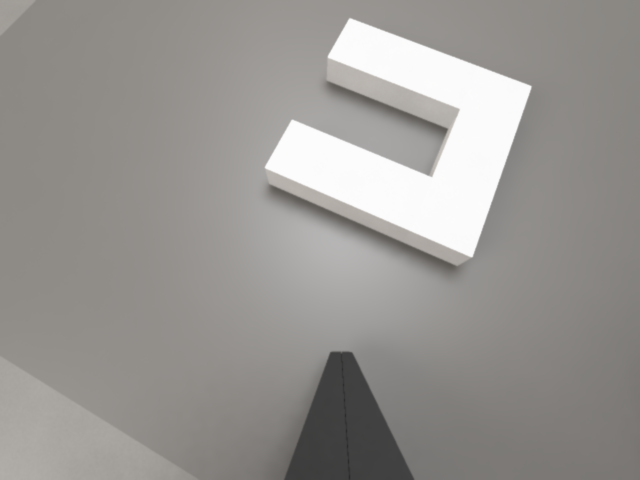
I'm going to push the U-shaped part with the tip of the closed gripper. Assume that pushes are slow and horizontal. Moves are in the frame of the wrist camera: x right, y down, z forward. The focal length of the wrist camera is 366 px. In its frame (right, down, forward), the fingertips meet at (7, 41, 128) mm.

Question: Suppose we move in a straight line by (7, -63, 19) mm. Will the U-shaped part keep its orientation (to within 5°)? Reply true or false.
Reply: false

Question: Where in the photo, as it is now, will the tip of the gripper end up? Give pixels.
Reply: (355, 185)

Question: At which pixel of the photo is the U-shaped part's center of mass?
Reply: (411, 139)
